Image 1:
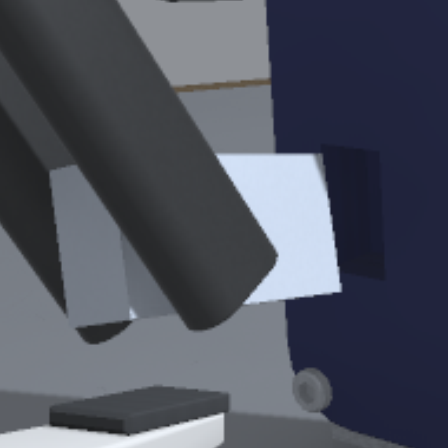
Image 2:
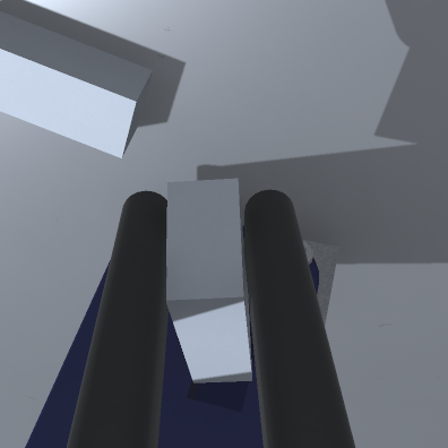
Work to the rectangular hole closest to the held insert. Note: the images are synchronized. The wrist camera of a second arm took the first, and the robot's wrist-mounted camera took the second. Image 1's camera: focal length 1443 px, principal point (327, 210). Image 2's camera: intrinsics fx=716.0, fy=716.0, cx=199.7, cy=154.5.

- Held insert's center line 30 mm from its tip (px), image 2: (207, 259)
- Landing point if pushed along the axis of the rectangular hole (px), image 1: (356, 207)
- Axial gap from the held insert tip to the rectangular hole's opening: 12 mm
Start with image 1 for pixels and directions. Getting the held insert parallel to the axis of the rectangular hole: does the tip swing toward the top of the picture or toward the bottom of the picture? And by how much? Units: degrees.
Up, 10°
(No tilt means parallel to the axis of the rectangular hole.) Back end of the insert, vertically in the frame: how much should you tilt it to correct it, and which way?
10°, down
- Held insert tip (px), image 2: (221, 331)
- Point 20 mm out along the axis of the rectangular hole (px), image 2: (227, 303)
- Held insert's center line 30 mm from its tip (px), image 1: (136, 239)
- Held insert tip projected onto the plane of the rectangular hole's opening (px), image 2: (221, 363)
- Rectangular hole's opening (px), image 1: (352, 212)
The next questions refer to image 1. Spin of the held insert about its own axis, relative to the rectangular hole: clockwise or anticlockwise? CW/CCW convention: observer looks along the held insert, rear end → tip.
Anticlockwise
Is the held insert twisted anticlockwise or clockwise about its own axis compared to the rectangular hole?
Anticlockwise
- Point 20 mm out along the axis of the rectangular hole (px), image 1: (254, 248)
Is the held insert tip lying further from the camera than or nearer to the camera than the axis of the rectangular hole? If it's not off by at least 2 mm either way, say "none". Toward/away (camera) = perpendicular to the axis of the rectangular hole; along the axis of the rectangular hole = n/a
none
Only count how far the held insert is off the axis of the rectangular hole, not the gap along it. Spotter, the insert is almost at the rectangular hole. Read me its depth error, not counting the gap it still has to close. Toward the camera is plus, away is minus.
+1 mm
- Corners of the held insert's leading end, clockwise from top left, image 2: (193, 285), (247, 283), (252, 380), (193, 383)
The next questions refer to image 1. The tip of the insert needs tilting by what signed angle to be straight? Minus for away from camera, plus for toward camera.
+6°
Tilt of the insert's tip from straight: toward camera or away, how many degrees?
Away, 6°
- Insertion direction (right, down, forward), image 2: [0.01, 0.70, 0.71]
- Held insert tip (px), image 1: (301, 228)
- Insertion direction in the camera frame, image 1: [0.64, -0.23, 0.73]
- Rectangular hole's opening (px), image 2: (226, 360)
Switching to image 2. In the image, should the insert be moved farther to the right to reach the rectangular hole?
Yes
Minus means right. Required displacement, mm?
-1 mm
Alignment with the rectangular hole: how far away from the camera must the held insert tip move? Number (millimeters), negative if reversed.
1
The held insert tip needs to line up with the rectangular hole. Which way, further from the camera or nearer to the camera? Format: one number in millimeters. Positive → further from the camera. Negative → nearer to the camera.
1
